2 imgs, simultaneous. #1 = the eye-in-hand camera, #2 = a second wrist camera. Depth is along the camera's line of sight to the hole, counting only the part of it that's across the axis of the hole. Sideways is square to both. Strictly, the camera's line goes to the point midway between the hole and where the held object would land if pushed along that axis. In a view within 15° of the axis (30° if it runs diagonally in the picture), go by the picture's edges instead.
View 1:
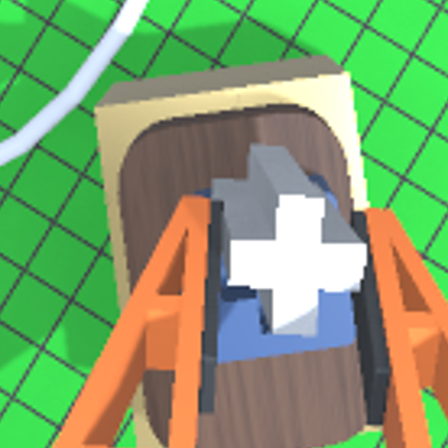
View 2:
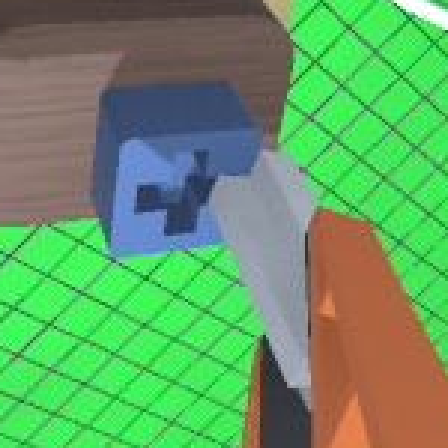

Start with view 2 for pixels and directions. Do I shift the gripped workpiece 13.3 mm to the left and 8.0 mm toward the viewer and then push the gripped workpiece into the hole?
Not yet. Tilt the gripped workpiece's tail end 2 deg to the right and 3 deg toward the viewer, pivoting on its leading end. Roll it 11 deg anticlockwise, as seen from its tail end. Then make that move, and guide it straight in.

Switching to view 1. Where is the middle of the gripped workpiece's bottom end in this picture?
[264, 198]

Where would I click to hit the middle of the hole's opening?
[272, 277]

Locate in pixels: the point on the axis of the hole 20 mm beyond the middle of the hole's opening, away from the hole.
[278, 312]

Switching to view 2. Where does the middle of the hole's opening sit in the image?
[185, 194]

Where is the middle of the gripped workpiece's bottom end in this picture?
[257, 190]

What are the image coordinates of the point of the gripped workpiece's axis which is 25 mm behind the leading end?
[303, 282]

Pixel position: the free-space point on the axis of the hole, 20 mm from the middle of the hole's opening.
[218, 262]

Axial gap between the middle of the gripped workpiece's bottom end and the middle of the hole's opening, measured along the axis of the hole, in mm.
0.8 mm

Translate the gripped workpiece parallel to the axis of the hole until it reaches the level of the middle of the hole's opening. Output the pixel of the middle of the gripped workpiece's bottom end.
[256, 187]

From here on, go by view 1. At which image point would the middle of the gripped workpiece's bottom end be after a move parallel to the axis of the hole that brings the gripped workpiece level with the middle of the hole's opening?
[263, 197]
